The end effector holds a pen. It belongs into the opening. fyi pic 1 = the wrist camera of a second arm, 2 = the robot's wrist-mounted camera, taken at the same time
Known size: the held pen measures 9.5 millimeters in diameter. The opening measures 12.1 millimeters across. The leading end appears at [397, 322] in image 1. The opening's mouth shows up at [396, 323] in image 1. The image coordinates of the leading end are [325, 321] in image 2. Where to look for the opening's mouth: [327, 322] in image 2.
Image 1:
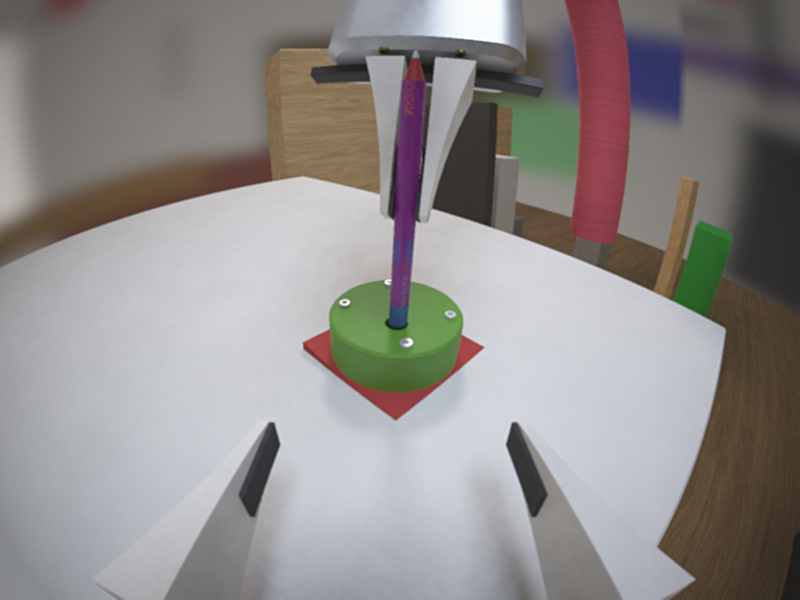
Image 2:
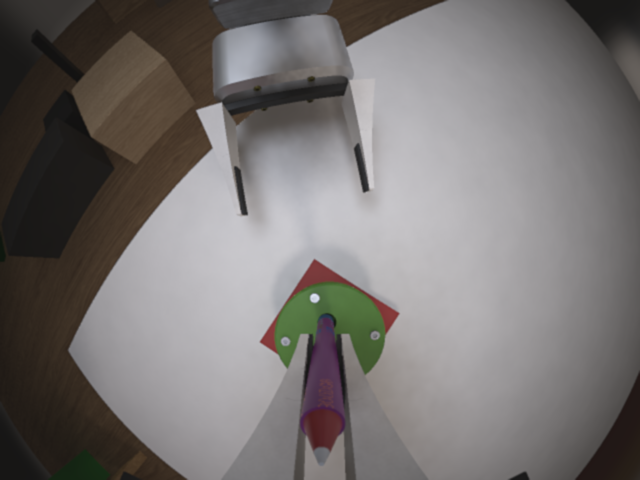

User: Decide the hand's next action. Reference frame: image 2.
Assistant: It's lined up and straight, so guide it straight in.
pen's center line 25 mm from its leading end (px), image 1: [401, 279]
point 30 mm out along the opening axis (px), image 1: [399, 270]
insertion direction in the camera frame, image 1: [-0.04, 0.85, 0.53]
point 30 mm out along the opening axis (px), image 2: [327, 333]
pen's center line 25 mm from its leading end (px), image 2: [325, 330]
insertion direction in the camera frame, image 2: [0.00, 0.13, 0.99]
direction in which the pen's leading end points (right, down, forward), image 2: [0.01, 0.13, 0.99]
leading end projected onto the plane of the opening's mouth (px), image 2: [325, 320]
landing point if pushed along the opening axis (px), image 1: [397, 324]

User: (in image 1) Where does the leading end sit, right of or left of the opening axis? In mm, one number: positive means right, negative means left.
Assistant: 0.7

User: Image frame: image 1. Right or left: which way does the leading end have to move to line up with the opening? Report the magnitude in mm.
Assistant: 0.7 mm left
